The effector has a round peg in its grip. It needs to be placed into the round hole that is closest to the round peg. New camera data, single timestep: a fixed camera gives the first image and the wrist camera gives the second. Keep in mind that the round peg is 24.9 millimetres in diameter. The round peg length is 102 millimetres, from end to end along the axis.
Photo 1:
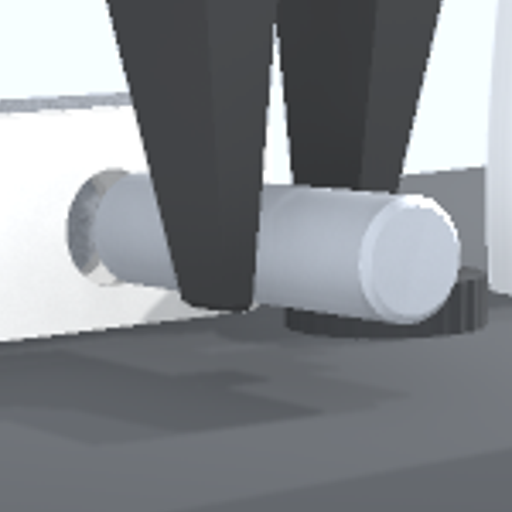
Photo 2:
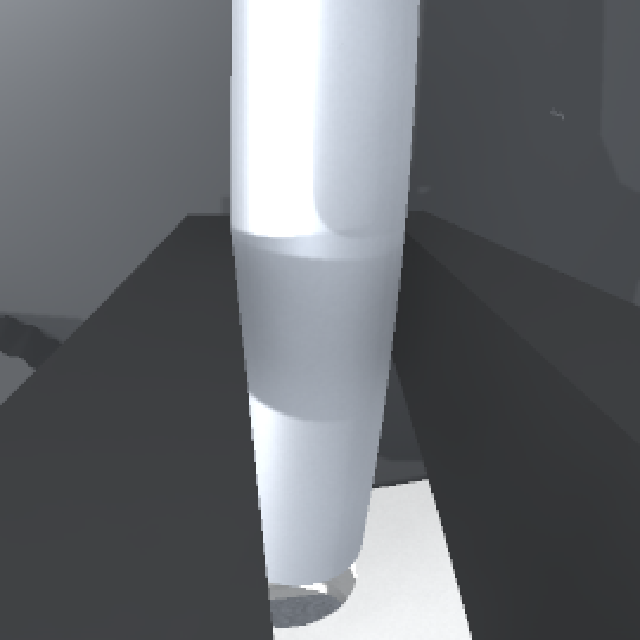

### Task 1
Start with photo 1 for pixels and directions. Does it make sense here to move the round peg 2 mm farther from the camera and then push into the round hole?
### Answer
Not yet. Tilt the round peg's tail end 6° farther from the camera, pivoting on its tip. Then make that move, and slide it straight in.
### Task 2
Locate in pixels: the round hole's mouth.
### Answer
[112, 228]
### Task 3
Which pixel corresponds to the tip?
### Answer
[136, 228]
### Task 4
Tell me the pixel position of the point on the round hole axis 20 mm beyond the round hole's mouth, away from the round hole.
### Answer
[168, 234]
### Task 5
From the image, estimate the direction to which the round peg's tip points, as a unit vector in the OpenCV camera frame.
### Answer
[-0.54, -0.22, 0.82]
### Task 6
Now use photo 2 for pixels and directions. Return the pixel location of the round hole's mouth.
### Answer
[287, 576]
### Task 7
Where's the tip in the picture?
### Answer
[294, 542]
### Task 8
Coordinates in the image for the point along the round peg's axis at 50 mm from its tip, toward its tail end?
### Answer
[312, 320]
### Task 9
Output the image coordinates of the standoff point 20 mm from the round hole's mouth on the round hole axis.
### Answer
[281, 508]
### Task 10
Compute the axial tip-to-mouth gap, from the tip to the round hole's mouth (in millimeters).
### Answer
11 mm
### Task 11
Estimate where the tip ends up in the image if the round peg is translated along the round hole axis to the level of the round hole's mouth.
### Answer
[296, 578]
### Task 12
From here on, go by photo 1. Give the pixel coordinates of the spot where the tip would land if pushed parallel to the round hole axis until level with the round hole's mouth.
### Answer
[106, 224]
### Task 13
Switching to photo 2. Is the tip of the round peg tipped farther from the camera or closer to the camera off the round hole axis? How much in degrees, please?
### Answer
farther, 1°
